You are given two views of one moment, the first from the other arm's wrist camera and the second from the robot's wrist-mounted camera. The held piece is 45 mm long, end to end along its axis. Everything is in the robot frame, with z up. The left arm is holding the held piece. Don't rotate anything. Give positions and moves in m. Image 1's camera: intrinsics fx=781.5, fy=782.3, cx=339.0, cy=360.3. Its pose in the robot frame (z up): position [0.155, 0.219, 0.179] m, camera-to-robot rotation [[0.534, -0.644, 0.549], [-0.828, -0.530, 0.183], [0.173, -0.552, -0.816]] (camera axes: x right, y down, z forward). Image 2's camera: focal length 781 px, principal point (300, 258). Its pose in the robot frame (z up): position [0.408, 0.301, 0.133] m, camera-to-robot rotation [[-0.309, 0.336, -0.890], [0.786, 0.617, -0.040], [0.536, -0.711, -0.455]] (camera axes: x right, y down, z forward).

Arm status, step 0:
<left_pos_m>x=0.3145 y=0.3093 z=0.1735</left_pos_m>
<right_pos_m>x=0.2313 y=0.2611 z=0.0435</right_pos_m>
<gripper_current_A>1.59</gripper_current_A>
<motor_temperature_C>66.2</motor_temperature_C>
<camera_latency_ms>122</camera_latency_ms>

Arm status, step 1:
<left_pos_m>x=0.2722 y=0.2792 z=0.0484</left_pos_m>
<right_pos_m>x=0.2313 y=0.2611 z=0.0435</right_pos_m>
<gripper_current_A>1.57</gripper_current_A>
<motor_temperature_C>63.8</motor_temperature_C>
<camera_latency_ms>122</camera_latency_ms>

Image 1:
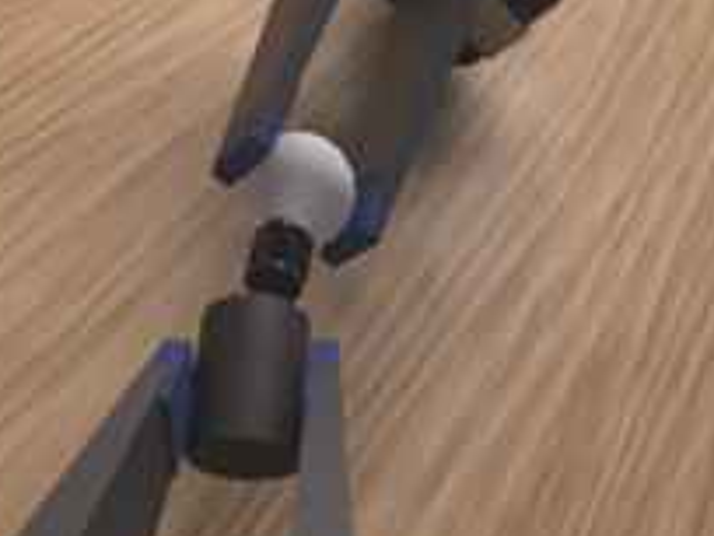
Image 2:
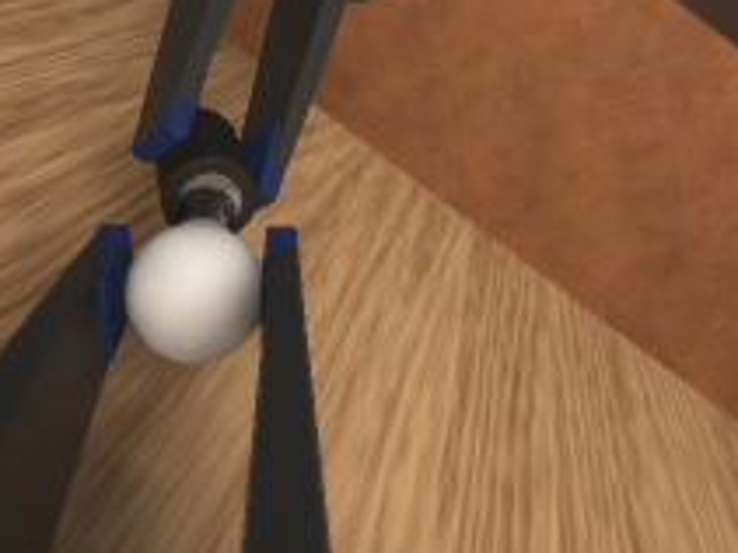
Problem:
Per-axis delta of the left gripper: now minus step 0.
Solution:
x=-0.0423 y=-0.0301 z=-0.1251
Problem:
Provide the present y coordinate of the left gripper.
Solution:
0.2792
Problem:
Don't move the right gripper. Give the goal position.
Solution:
x=0.2313 y=0.2611 z=0.0435
